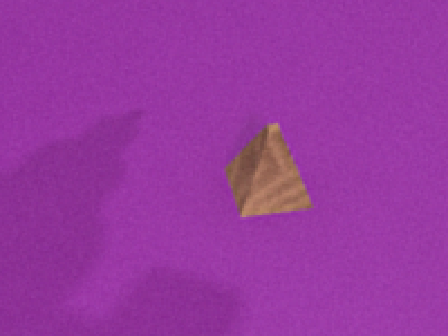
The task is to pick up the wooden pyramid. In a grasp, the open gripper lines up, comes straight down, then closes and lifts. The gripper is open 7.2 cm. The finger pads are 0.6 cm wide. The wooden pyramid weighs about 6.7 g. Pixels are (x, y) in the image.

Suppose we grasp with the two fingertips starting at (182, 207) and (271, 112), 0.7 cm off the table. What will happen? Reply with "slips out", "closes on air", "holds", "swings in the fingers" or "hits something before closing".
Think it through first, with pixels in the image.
Way in: clear.
The fingers overlap it by 0.2 cm from their tips.
They meet a corner or a slope.
That's too steep for friction to hold.
Answer: slips out
